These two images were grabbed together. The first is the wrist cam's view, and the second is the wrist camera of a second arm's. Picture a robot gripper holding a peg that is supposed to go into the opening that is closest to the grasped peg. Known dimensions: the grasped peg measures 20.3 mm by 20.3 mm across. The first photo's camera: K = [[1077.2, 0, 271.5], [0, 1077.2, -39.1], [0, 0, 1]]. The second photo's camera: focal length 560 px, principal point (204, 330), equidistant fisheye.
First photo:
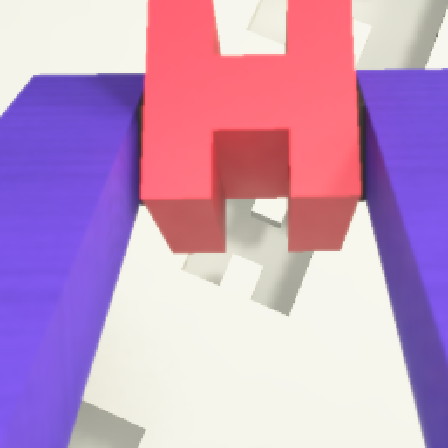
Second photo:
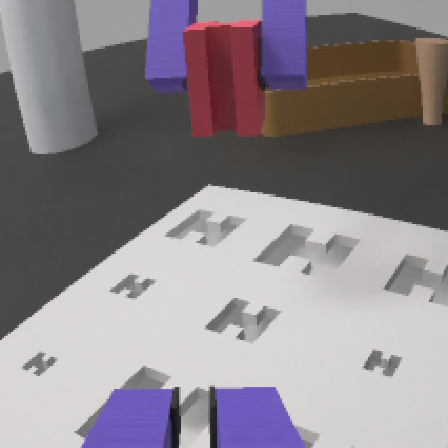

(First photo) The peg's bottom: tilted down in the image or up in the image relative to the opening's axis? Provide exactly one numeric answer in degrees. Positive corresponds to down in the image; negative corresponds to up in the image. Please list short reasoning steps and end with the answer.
Bottom at (255, 168)
30 mm back along its center line: (251, 100)
If it were straight, that would be at (264, 93)
The difference has a component of 7.3 px down in the image
At about 9.69 px/mm, that's 7.3 / 9.69 = 0.8 mm
Its upper end leans asin(0.8 / 30) = 2° that way, so its bottom points up in the image
=> -2
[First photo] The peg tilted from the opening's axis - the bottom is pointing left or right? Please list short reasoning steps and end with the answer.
Bottom at (255, 168)
30 mm back along its center line: (251, 100)
If it were straight, that would be at (264, 93)
The difference has a component of 13.3 px left
At about 10.09 px/mm, that's 13.3 / 10.09 = 1.3 mm
Its upper end leans asin(1.3 / 30) = 2° that way, so its bottom points right
=> Right
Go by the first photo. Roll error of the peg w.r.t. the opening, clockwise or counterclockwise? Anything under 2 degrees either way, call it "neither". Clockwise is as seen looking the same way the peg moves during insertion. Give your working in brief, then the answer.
Across its bottom, its midline runs from (174, 169) to (337, 167)
Matched to the opening, that would run from (181, 138) to (332, 199)
So it's rolled about 23° counterclockwise
=> Counterclockwise
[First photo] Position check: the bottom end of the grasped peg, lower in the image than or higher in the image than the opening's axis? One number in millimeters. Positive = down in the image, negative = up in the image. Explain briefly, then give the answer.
Bottom at (255, 168), opening at (257, 238)
Gap along the axis ≈ 73.5 mm
Pushed straight in, it lands at (244, 266)
Its miss has a component of 28.6 px down in the image
Scale that way ≈ 5.45 px/mm
Offset = 28.6 / 5.45 = 5.2 mm
=> 5.2
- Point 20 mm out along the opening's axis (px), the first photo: (260, 215)
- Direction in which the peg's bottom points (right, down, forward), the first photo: [0.00, 0.40, 0.92]
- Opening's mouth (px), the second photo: (243, 319)
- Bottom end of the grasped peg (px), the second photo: (230, 126)
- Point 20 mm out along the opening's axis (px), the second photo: (237, 275)
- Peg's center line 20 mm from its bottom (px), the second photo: (226, 66)
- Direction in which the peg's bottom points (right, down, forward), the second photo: [0.08, 0.79, 0.61]
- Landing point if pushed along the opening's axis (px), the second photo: (251, 311)
